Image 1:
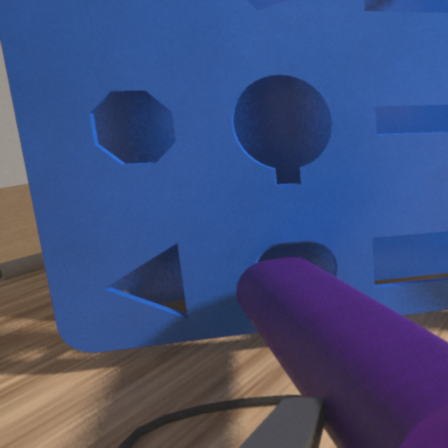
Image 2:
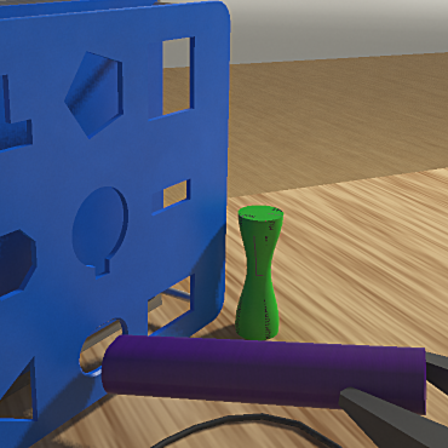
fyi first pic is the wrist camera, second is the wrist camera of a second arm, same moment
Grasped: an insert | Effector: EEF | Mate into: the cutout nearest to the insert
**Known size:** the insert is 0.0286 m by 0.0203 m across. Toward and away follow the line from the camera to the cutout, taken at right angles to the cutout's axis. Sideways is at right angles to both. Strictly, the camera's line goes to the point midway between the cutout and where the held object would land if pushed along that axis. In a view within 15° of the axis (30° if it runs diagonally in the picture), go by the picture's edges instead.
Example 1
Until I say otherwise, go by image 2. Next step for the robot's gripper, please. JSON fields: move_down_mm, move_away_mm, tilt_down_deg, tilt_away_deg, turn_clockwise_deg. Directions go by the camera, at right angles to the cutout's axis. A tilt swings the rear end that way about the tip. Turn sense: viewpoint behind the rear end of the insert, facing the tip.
{"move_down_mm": -4.5, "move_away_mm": 3.1, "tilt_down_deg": 17, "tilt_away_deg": -10, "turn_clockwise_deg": -2}
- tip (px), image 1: [279, 286]
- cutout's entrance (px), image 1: [296, 270]
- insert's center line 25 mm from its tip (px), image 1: [296, 302]
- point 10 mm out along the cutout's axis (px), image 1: [294, 279]
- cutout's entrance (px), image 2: [104, 346]
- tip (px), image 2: [115, 363]
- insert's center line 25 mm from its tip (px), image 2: [171, 366]
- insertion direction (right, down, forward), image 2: [-0.83, -0.17, 0.54]
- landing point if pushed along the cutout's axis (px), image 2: [96, 355]
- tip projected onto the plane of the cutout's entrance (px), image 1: [281, 275]
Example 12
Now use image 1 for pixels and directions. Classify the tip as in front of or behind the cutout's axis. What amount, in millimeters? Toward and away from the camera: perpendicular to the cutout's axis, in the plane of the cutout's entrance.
behind, 3 mm
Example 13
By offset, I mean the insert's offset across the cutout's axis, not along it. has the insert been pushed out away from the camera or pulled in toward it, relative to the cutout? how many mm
pushed out away from the camera, 3 mm
